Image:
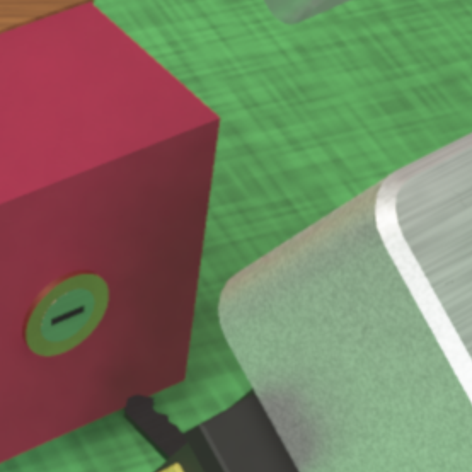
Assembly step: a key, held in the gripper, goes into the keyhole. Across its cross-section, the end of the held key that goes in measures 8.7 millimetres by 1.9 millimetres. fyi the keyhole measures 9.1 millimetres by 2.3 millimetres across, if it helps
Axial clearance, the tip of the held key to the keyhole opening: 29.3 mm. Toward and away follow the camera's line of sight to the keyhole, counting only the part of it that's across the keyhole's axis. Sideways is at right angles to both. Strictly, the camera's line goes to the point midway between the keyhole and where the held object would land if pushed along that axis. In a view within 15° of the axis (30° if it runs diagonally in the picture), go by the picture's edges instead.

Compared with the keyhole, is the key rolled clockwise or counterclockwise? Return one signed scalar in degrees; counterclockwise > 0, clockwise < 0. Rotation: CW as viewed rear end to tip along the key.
-3.6
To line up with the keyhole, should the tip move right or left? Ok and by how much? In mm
right, 2.8 mm
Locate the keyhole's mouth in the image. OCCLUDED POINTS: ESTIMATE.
(67, 315)
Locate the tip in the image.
(131, 399)
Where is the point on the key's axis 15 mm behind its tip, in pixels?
(172, 440)
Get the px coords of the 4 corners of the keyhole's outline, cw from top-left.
(51, 318), (84, 304), (83, 312), (50, 326)
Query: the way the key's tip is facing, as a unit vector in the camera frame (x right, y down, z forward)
[-0.58, -0.62, 0.53]
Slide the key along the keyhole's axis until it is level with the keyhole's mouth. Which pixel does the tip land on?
(56, 321)
